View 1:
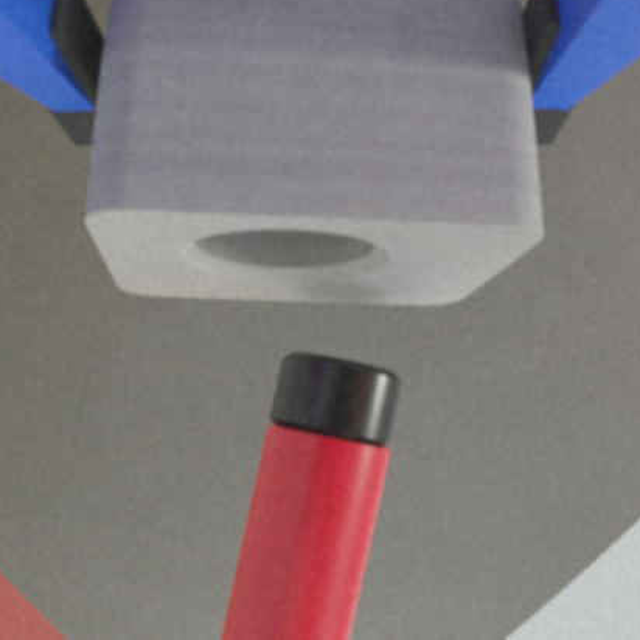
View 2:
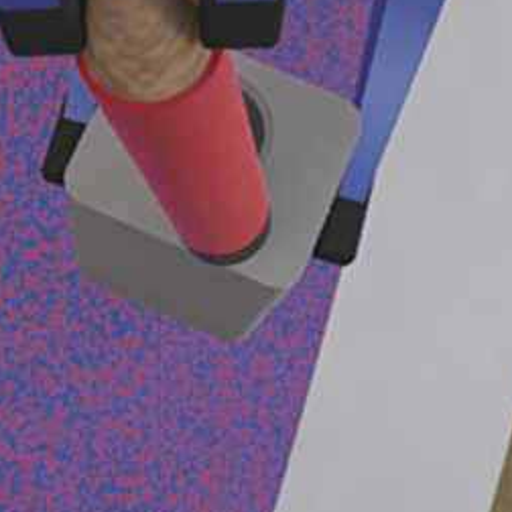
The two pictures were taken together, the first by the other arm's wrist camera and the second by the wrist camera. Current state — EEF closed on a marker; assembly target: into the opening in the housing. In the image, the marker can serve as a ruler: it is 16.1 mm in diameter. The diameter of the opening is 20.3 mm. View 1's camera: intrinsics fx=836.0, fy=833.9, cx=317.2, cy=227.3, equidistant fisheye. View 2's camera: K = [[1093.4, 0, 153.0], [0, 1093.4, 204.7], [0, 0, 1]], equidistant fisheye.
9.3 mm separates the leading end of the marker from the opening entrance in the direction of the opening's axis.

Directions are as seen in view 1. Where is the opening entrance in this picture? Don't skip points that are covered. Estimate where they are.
(284,259)

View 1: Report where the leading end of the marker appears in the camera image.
(344,364)

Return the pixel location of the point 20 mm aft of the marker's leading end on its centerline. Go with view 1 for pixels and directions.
(312,513)

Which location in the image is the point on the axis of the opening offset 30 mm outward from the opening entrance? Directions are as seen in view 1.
(280,532)

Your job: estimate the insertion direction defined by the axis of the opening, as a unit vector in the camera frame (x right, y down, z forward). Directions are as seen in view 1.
[0.01, -0.96, 0.29]

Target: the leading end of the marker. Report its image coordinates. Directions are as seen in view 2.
(224,221)

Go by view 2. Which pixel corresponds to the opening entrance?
(211,126)

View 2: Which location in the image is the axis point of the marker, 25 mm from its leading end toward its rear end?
(207,179)

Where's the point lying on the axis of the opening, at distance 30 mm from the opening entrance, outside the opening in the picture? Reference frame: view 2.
(227,66)

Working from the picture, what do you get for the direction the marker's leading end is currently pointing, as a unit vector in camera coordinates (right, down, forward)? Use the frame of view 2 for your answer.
[0.17, 0.26, 0.95]

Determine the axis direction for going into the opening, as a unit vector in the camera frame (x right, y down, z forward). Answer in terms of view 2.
[-0.04, 0.25, 0.97]

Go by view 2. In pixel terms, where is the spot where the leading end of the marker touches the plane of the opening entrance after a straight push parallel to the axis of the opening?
(219,233)

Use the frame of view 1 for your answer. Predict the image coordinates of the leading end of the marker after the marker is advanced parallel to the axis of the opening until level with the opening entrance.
(344,295)

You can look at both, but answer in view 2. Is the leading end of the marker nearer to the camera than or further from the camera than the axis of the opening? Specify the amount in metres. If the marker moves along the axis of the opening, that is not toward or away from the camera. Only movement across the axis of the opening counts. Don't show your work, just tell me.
0.0186 m nearer

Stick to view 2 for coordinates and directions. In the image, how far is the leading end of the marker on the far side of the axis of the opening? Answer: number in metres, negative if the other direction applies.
-0.0186

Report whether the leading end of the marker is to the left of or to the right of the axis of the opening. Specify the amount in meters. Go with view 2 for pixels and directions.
0.0077 m right

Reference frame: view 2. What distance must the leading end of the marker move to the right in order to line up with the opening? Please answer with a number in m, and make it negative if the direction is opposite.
-0.0077

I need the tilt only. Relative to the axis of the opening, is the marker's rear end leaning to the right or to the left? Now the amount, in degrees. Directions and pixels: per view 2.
11° left
